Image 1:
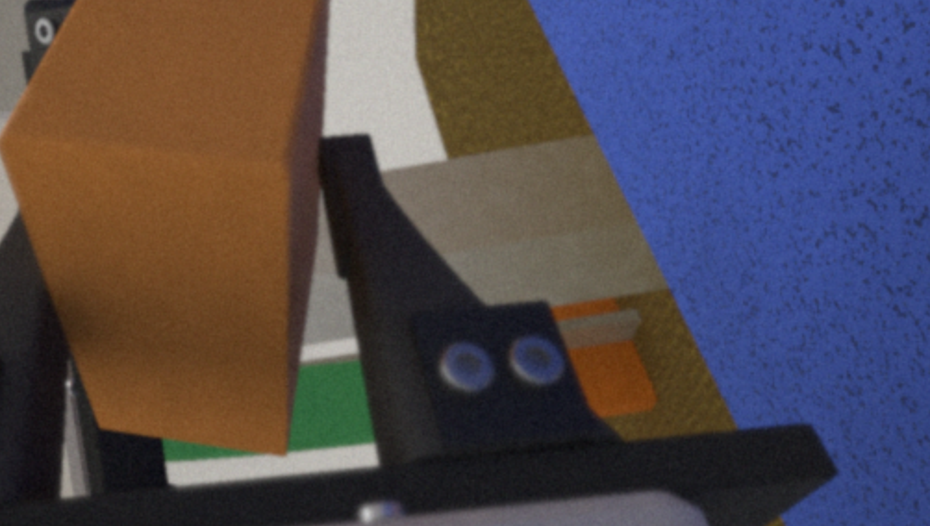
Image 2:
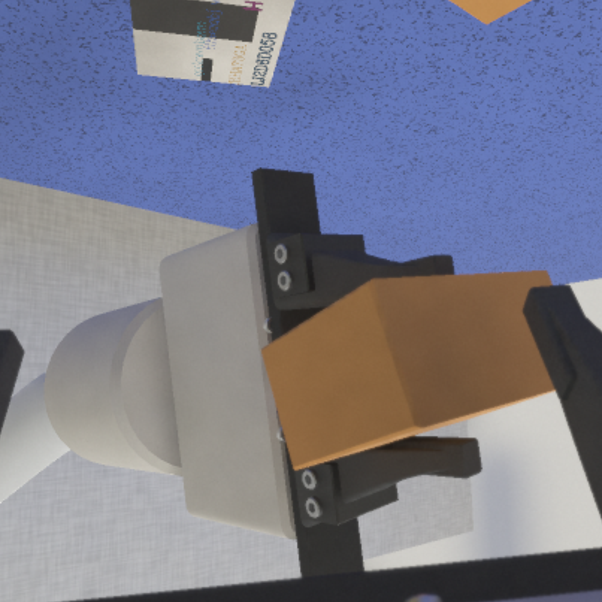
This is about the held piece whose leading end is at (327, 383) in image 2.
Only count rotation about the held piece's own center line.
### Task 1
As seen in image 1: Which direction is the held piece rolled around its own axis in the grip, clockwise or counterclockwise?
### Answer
Clockwise
